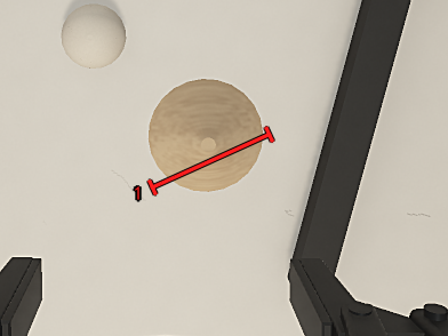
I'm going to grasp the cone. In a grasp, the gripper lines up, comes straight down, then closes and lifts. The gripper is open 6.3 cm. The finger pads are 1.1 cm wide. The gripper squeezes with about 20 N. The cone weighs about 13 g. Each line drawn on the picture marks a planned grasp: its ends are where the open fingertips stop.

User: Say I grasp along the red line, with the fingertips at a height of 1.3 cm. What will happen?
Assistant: It slips out of the fingers as they lift.
